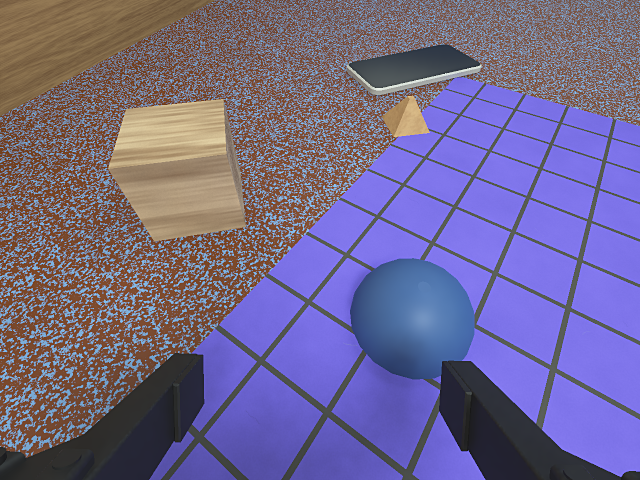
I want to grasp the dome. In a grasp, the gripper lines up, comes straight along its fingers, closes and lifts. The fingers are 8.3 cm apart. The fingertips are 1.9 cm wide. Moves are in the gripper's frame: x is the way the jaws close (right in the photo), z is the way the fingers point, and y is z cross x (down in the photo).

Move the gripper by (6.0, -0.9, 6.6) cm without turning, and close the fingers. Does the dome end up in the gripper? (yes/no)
yes

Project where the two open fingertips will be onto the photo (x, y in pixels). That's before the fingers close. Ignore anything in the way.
(356, 303) and (508, 306)

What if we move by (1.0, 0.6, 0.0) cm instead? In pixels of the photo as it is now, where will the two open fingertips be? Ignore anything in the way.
(233, 395) and (468, 402)

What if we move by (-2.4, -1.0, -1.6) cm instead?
(107, 372) and (381, 380)

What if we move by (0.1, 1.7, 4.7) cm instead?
(242, 360) and (407, 364)

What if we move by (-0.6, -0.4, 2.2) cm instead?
(209, 341) and (407, 347)

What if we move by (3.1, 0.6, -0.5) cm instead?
(289, 405) and (537, 413)

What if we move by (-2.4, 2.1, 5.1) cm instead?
(195, 362) and (354, 366)

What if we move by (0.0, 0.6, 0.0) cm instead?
(204, 394) and (439, 401)

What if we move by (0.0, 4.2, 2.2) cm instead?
(224, 443) and (416, 449)
